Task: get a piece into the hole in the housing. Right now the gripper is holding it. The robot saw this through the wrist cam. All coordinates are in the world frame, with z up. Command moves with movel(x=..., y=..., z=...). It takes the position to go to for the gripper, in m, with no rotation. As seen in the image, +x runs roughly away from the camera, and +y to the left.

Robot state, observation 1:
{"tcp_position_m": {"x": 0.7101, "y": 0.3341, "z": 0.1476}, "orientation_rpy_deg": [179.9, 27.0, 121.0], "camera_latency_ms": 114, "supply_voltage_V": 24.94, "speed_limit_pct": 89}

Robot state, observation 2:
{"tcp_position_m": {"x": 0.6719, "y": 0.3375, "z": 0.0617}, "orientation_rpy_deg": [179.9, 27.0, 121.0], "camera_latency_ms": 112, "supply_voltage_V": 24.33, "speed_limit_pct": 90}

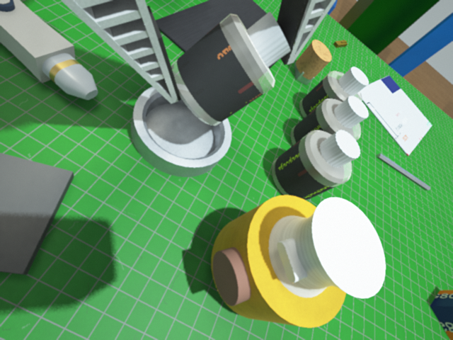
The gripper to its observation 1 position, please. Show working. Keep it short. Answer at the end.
Now at {"x": 0.6719, "y": 0.3375, "z": 0.0617}
Move by {"x": 0.0382, "y": -0.0034, "z": 0.0859}
x: 0.6719 + 0.0382 = 0.7101
y: 0.3375 - 0.0034 = 0.3341
z: 0.0617 + 0.0859 = 0.1476
=> movel(x=0.7101, y=0.3341, z=0.1476)
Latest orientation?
[179.9, 27.0, 121.0]
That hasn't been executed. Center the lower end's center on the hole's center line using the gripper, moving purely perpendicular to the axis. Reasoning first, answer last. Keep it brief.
Now at {"x": 0.6719, "y": 0.3375, "z": 0.0617}
Move by {"x": -0.0017, "y": -0.0020, "z": 0.0000}
x: 0.6719 - 0.0017 = 0.6702
y: 0.3375 - 0.0020 = 0.3355
z: 0.0617 + 0.0000 = 0.0617
=> movel(x=0.6702, y=0.3355, z=0.0617)
